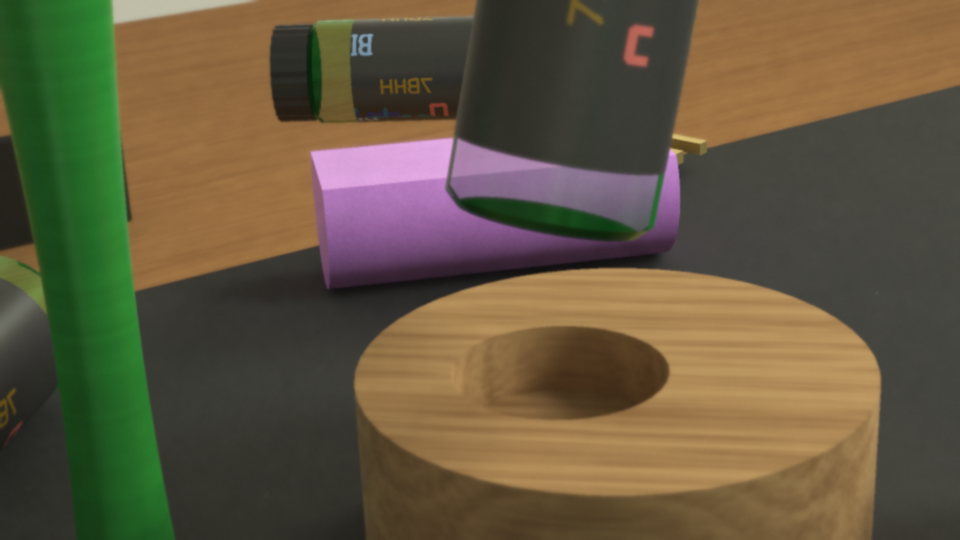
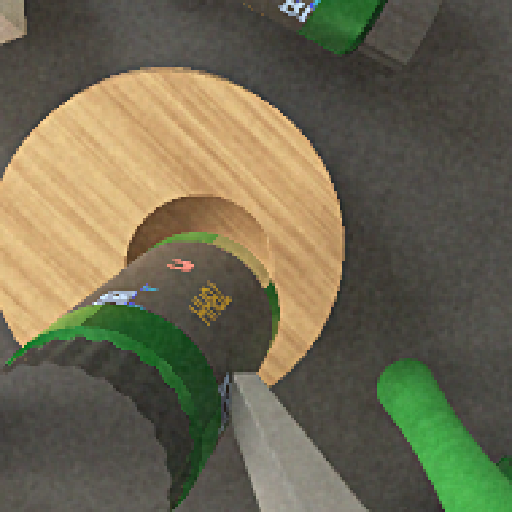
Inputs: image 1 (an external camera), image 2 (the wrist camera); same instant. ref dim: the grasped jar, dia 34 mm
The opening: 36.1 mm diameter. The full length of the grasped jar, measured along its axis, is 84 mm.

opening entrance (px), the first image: (559, 370)
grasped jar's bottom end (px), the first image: (547, 218)
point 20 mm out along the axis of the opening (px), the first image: (557, 257)
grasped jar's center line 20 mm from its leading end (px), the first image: (570, 94)
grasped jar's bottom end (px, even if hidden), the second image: (203, 307)
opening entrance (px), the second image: (199, 268)
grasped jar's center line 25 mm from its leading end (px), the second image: (172, 342)
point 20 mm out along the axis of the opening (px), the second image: (202, 289)
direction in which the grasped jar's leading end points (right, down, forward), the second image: [0.32, -0.19, 0.93]
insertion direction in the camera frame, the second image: [0.06, -0.18, 0.98]
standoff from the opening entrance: 26.1 mm
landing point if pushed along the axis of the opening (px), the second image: (199, 278)
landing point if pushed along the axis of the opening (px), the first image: (551, 365)
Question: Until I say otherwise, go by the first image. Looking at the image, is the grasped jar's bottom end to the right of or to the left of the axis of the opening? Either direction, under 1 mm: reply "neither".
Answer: left
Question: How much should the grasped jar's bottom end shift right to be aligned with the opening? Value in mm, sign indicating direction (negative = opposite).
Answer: 1.4
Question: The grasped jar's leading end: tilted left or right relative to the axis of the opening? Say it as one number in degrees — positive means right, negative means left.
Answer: -12
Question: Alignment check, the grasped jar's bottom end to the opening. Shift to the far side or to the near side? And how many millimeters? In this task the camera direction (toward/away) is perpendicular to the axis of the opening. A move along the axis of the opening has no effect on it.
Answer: 1.8 mm to the near side
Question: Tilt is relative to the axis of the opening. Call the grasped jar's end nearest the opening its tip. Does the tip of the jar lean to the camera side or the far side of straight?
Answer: It leans to the camera side, by 10°.
